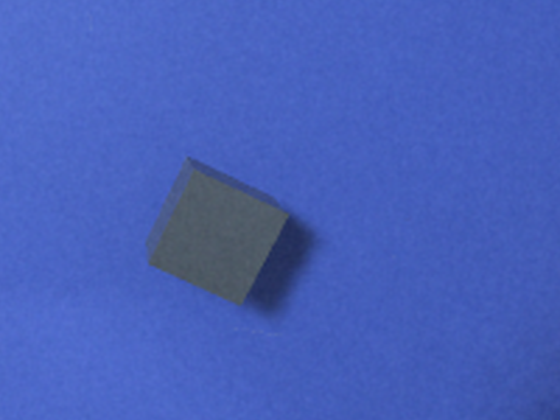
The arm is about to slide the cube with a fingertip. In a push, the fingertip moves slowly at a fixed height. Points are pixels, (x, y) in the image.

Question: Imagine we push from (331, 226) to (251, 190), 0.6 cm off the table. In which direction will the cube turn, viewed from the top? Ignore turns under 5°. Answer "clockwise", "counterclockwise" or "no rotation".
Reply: counterclockwise
